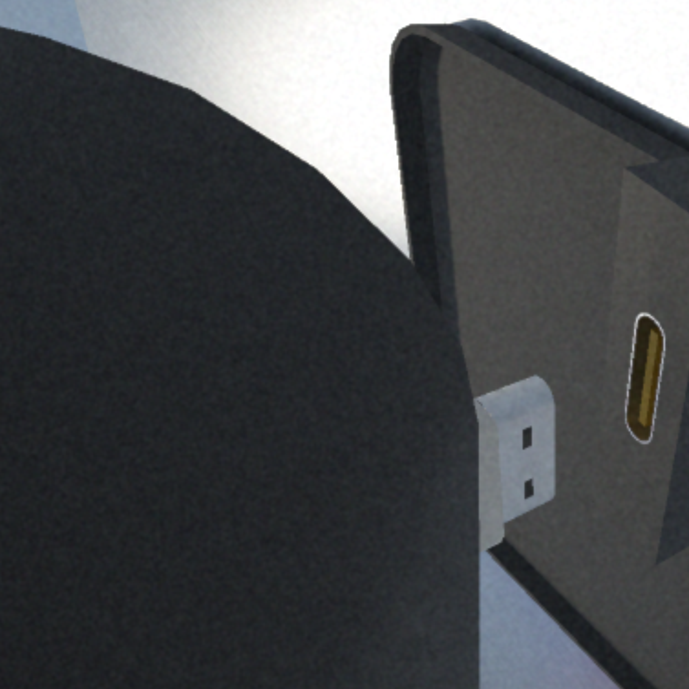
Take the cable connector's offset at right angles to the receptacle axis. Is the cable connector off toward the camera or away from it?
away
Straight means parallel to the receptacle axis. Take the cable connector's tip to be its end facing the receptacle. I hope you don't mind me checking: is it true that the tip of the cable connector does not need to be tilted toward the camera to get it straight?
Yes
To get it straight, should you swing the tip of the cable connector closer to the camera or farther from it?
farther
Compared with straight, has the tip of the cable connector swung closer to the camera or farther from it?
closer
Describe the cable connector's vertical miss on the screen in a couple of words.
Too far down
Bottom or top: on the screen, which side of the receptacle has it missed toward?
bottom
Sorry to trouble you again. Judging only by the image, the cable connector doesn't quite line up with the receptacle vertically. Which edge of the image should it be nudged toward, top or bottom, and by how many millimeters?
Top, 2.7 mm
